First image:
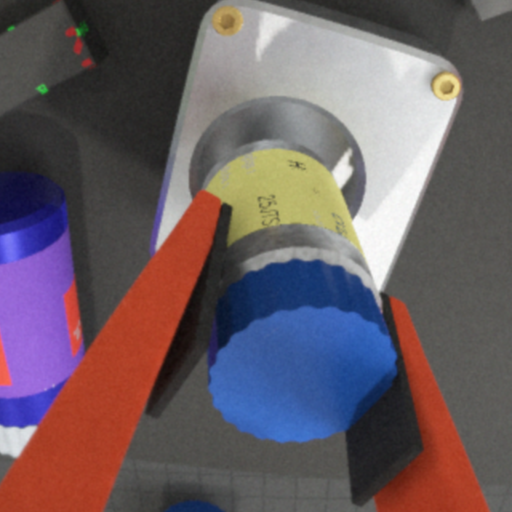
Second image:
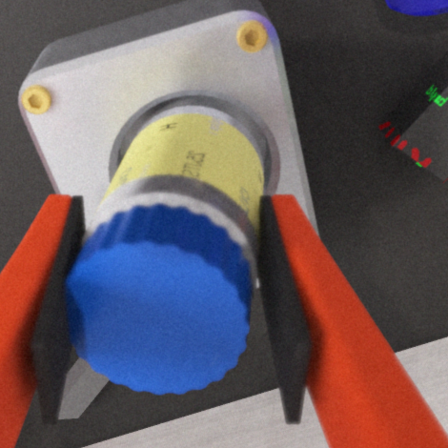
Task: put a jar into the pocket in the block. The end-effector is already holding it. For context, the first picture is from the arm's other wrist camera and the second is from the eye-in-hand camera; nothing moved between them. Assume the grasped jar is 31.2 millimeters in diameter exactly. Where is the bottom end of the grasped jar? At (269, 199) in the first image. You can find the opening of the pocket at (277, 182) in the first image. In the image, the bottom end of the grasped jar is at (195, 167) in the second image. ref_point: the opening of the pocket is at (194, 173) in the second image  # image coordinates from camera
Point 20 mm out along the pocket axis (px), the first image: (275, 220)
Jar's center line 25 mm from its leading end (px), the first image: (281, 261)
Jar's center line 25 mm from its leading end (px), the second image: (181, 220)
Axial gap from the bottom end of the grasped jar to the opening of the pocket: 4 mm
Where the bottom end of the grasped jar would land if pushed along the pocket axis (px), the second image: (195, 161)
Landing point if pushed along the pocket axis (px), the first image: (269, 192)

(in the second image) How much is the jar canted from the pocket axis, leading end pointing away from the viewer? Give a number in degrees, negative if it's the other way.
1

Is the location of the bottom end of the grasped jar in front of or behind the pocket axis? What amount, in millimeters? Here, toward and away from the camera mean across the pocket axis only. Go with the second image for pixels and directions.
3 mm in front

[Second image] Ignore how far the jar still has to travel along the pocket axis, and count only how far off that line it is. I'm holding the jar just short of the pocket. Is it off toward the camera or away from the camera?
It's off toward the camera.

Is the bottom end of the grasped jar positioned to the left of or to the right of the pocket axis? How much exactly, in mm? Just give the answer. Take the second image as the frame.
0 mm
